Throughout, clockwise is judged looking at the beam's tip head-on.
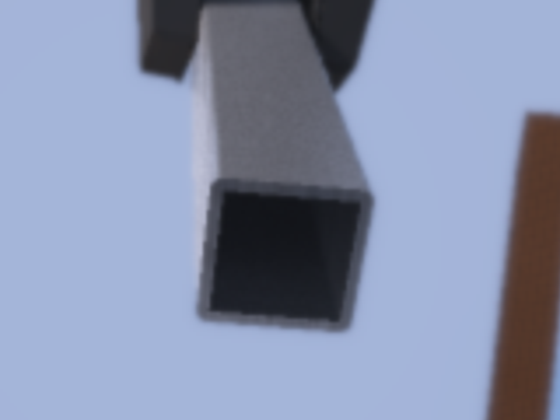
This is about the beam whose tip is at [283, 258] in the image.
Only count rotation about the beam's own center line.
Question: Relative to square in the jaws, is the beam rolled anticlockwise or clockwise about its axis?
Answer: anticlockwise
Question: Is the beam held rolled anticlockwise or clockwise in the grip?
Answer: anticlockwise
